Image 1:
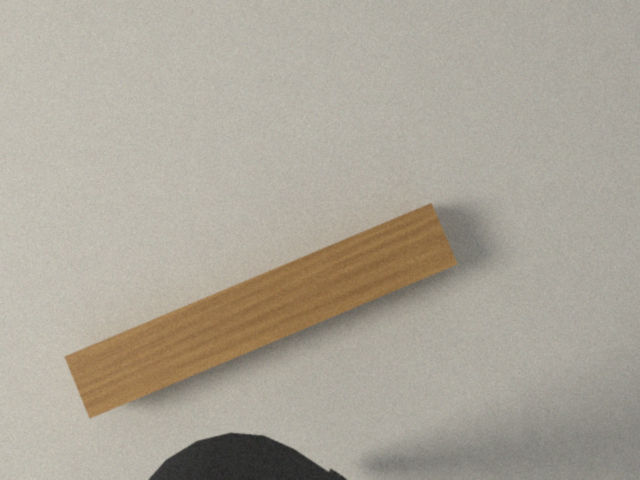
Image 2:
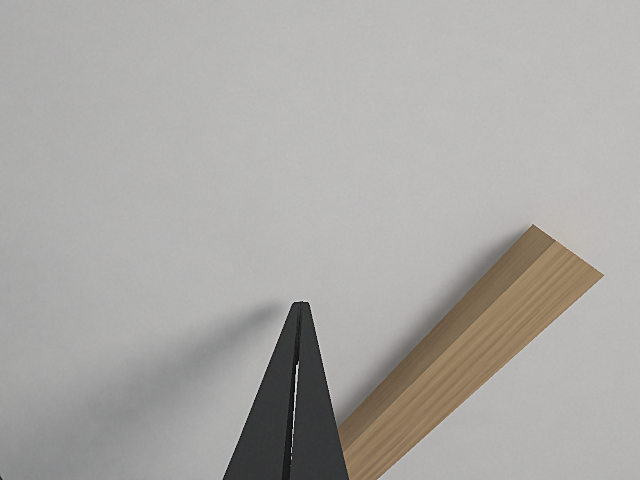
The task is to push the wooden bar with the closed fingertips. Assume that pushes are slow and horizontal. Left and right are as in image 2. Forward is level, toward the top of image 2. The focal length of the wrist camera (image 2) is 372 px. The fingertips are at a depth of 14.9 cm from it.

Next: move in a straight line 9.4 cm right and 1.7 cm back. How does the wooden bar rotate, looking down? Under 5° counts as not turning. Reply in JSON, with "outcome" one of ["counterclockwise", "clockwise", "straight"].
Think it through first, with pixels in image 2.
The push goes from [301, 305] to [525, 341].
In image 2, it goes mostly right.
The center of mass is at [436, 375]. Projected to the push's height, it's at [438, 379].
The push's line passes above the center of mass.
Pushing right, above the center of mass, turns it clockwise.
Answer: {"outcome": "clockwise"}
